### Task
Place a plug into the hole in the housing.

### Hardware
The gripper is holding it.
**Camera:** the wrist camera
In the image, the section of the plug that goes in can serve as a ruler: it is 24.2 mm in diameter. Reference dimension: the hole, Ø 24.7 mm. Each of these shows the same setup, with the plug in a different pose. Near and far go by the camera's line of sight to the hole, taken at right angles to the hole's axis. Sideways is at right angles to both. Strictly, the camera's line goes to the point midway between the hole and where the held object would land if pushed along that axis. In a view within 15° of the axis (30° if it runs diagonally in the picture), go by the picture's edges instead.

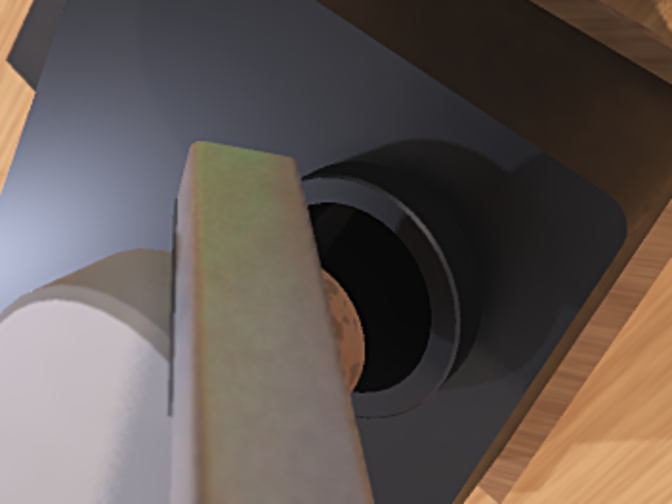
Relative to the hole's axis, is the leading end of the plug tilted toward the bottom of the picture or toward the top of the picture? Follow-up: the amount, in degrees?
0.3° up
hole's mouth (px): [341, 297]
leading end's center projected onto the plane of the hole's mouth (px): [342, 298]

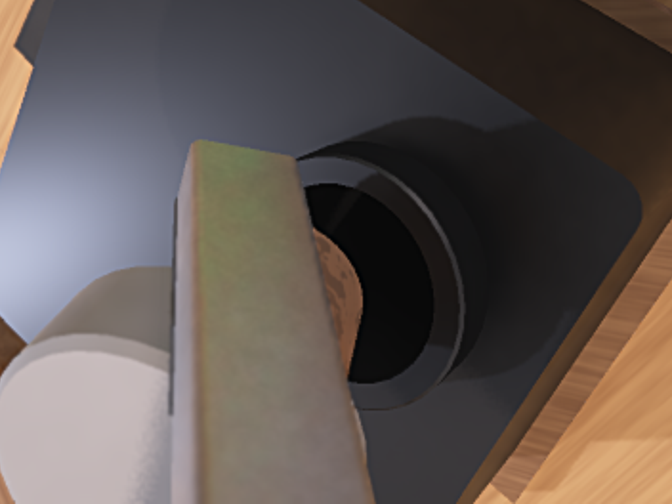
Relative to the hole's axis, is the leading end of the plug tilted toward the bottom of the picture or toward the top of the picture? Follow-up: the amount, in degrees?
17.3° up
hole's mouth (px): [341, 283]
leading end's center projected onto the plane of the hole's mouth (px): [314, 269]
